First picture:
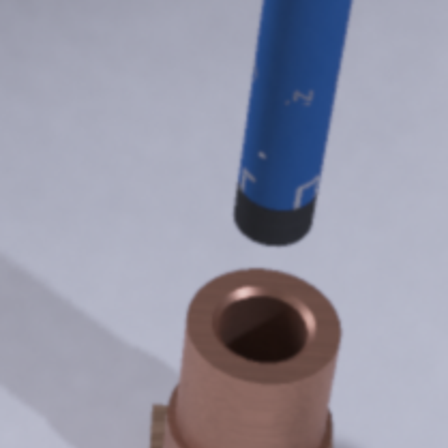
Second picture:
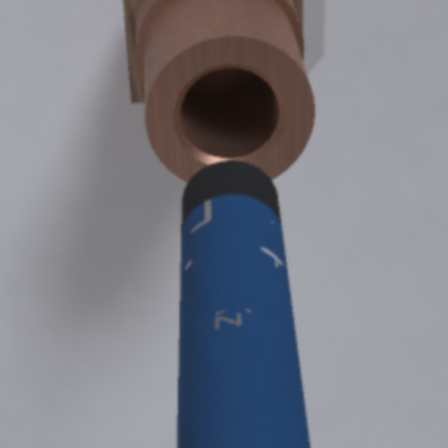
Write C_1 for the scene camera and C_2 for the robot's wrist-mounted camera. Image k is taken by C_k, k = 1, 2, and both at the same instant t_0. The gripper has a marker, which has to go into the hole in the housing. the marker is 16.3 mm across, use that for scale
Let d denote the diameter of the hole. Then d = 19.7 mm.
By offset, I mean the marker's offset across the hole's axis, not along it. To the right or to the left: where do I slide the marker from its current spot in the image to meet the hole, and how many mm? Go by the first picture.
To the right, 1.3 mm

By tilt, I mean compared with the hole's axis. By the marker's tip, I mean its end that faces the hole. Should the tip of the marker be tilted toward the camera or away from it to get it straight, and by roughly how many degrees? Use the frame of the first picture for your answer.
Toward the camera, 2°

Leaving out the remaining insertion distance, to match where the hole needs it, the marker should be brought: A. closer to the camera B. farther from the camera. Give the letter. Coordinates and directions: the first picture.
B
